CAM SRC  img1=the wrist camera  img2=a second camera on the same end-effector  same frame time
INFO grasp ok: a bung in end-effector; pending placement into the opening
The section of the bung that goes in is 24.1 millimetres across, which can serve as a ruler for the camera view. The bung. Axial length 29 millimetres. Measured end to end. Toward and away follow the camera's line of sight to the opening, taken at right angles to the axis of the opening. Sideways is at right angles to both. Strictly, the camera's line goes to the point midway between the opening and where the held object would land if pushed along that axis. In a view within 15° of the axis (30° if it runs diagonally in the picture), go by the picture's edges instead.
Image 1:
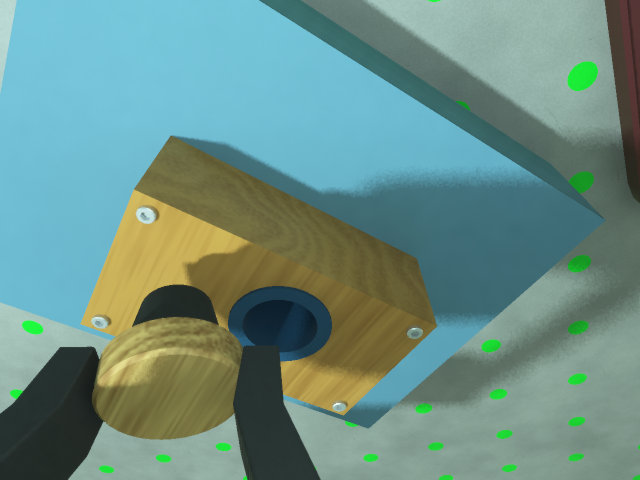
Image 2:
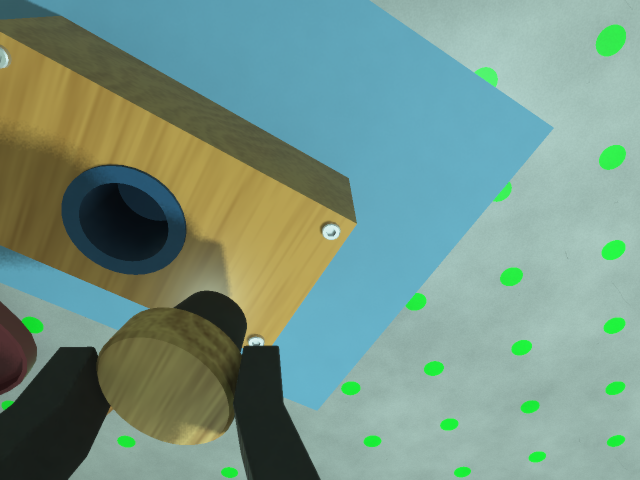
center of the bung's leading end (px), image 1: (177, 310)
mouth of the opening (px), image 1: (280, 327)
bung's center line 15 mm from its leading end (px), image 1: (175, 353)
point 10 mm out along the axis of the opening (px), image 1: (278, 350)
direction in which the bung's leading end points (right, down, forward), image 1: [-0.22, -0.60, 0.77]
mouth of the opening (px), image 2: (124, 223)
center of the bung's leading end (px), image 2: (214, 319)
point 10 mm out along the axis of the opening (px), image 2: (109, 240)
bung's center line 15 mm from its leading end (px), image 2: (190, 354)
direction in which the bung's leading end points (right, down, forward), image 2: [0.20, -0.43, 0.88]
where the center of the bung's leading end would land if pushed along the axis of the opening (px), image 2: (224, 289)
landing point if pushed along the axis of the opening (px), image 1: (189, 275)
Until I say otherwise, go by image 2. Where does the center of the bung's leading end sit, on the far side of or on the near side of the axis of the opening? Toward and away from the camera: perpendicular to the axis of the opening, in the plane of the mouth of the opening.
far side
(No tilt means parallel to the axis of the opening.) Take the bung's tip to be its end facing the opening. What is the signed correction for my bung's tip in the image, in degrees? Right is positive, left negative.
-12°
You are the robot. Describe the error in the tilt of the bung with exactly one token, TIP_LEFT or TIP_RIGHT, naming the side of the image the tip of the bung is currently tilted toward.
TIP_RIGHT
